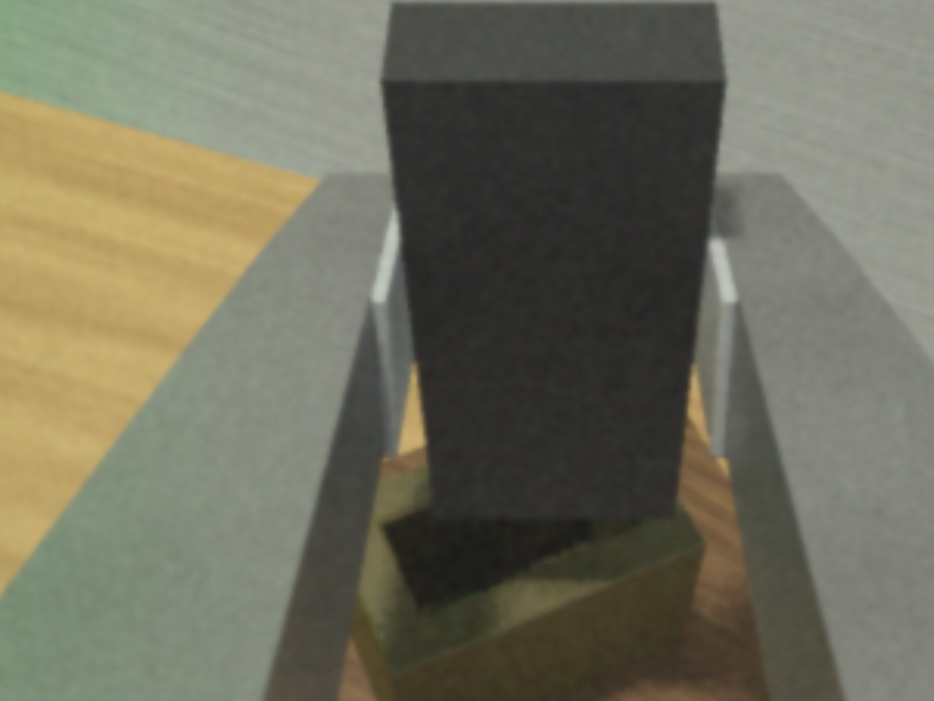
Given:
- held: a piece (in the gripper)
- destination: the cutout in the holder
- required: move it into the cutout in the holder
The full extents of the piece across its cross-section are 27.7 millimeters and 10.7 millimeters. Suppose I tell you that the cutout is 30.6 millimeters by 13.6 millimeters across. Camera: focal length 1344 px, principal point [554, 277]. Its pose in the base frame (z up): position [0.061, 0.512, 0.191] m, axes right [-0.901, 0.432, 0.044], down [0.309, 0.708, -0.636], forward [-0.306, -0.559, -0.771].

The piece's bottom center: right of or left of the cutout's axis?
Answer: right
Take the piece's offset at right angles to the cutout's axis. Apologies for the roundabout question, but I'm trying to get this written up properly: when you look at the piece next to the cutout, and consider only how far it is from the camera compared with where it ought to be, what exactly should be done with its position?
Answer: Move it farther from the camera
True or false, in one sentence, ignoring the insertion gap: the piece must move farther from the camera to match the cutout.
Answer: True, it must move farther from the camera.
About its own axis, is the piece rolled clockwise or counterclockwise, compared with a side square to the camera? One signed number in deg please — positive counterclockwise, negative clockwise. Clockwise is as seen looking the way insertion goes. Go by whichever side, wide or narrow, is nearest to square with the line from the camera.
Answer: 0
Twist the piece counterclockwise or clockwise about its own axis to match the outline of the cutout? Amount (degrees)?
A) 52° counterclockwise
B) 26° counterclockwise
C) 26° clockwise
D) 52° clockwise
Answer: B
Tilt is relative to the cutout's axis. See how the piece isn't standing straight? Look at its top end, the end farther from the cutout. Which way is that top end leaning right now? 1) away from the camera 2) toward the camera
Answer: 1
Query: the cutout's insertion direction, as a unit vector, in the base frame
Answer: [0.00, 0.00, -1.00]
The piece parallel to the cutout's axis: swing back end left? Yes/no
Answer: no
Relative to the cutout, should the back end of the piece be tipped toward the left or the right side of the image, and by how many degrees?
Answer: Toward the right side, 3 degrees
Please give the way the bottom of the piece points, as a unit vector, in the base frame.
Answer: [-0.02, 0.07, -1.00]
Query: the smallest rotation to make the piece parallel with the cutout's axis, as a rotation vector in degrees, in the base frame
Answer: [-4, -1, 0]
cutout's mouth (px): [513, 521]
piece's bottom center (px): [554, 479]
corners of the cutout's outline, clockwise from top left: [380, 522], [596, 438], [644, 521], [421, 613]
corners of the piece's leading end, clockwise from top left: [439, 442], [669, 442], [675, 518], [434, 518]
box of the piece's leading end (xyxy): [434, 442, 675, 518]
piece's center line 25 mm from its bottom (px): [554, 343]
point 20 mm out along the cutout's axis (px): [516, 435]
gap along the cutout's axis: 1.4 cm
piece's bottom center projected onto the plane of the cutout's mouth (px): [549, 538]
